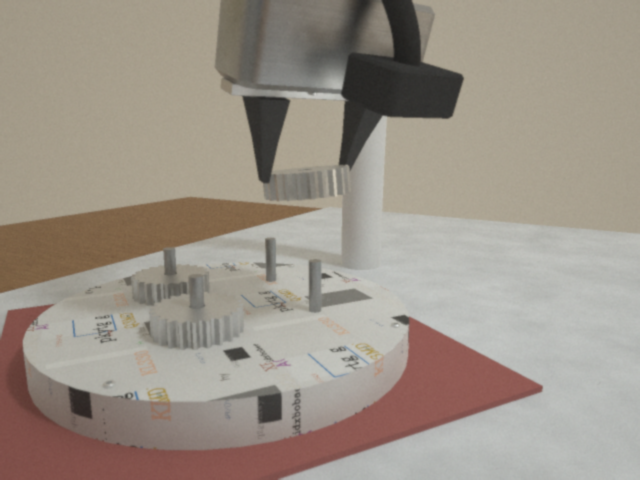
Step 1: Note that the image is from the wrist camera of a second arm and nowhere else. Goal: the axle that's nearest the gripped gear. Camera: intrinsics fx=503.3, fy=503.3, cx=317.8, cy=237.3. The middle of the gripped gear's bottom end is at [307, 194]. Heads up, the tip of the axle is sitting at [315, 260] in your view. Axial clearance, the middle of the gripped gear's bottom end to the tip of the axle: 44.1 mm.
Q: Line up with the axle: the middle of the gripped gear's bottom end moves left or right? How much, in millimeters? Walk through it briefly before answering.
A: Leading end at [307, 194], axle at [315, 260]
Gap along the axis ≈ 44.1 mm
Pushed straight on, it lands at [307, 262]
Its miss has a component of 7.2 px left
Scale that way ≈ 1.54 px/mm
Offset = 7.2 / 1.54 = 4.7 mm
Answer: 4.7 mm right
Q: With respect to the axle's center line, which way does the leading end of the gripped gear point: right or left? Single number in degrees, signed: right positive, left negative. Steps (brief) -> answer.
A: Leading end at [307, 194]
10 mm back along its center line: [306, 178]
If it were straight, that would be at [307, 178]
The difference has a component of 1.4 px left
At about 1.6 px/mm, that's 1.4 / 1.6 = 0.9 mm
Its rear end leans asin(0.9 / 10) = 5° that way, so its leading end points right
Answer: 5
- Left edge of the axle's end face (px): [308, 260]
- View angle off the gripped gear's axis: 84°
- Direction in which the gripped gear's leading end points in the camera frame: [0.09, 0.98, 0.20]
